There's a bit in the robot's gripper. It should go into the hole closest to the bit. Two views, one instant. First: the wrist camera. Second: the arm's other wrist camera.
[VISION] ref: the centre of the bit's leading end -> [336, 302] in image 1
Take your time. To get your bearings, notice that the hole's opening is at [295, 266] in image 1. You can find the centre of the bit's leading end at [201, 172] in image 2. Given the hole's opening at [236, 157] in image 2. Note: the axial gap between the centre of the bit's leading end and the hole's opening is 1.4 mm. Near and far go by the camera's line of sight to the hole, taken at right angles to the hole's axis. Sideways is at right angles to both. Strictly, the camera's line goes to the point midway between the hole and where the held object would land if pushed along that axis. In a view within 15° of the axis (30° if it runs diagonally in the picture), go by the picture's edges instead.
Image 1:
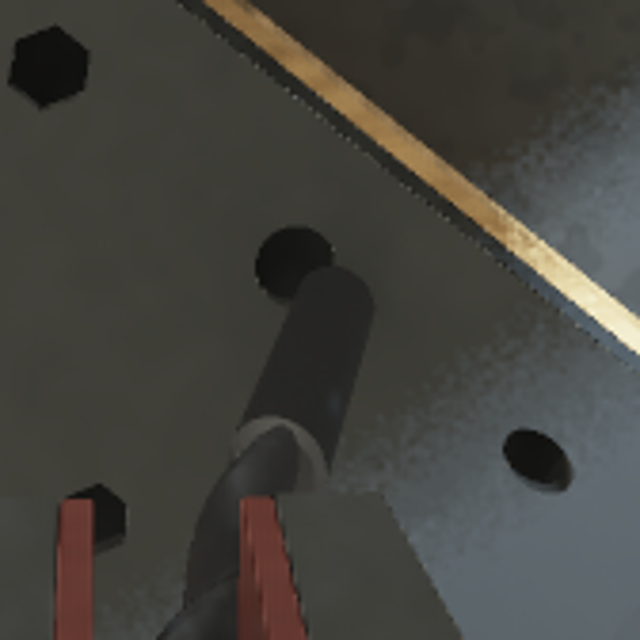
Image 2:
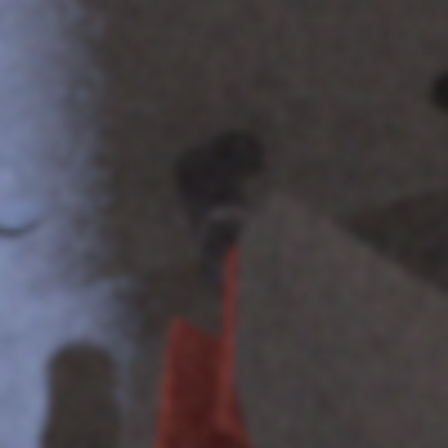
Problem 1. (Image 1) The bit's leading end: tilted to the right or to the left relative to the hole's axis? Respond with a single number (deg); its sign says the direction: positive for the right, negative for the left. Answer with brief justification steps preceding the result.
Leading end at [336, 302]
50 mm back along its center line: [224, 613]
If it were straight, that would be at [476, 617]
The difference has a component of 233.3 px to the left
At about 15.48 px/mm, that's 233.3 / 15.48 = 15.1 mm
Its rear end leans asin(15.1 / 50) = 18° that way, so its leading end points to the right
=> 18

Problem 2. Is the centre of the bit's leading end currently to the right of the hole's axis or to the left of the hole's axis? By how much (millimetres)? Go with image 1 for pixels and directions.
Right, 2.4 mm

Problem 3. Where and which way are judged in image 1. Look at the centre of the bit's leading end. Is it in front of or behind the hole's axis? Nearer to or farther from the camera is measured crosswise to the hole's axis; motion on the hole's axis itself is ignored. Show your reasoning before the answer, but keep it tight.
Image 1: leading end at [336, 302], hole at [295, 266]
Image 2: leading end at [201, 172], hole at [236, 157]
Let g be the gap along the axis, d the offset away from image 1's camera, and s the offset to the right in image 1
s ≈ 2.4 mm
In image 1 it looks 4.6 mm out along the axis: 0.38 g + 0.92 d - 0.02 s = 4.6
In image 2 it looks 2.3 mm out along the axis: 0.5 g - 0.11 d + 0.86 s = 2.3
Solving: g = 1.5 mm, d = 4.5 mm
=> Behind

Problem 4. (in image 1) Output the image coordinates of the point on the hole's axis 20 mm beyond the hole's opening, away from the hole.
[330, 353]

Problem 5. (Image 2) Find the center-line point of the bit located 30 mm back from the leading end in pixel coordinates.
[228, 235]

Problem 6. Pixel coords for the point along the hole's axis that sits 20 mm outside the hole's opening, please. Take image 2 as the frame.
[230, 238]

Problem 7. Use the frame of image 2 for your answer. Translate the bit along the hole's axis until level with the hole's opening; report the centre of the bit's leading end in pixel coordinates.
[202, 167]

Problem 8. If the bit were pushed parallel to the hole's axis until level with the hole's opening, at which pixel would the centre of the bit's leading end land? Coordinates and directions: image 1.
[333, 296]
